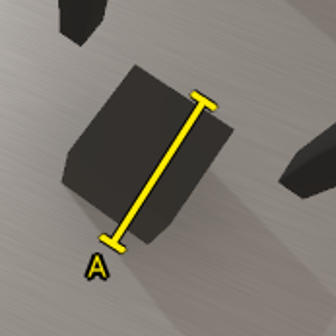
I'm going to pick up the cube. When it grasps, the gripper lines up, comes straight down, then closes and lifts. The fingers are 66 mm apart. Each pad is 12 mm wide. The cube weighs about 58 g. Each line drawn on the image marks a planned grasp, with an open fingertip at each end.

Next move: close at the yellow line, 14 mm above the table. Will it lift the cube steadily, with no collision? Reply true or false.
true
